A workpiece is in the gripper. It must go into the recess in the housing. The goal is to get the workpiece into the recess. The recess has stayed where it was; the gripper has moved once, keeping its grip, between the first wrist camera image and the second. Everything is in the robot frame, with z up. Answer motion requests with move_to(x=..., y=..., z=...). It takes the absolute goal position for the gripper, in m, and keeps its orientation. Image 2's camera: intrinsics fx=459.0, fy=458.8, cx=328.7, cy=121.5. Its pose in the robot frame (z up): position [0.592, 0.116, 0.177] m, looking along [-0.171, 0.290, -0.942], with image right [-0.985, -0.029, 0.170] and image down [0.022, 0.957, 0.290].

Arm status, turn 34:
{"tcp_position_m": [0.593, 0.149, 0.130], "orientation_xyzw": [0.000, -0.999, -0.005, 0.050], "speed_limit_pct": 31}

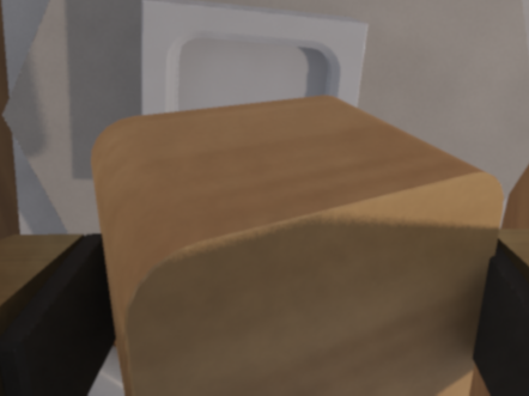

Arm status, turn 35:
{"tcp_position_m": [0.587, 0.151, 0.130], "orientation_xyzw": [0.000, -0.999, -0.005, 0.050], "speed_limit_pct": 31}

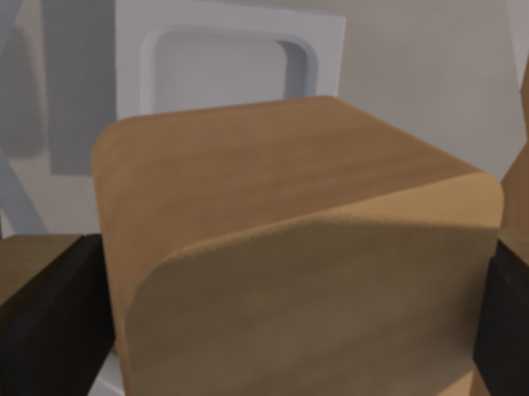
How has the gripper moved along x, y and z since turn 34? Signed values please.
[-0.006, 0.002, 0.000]
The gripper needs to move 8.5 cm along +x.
move_to(x=0.672, y=0.151, z=0.130)
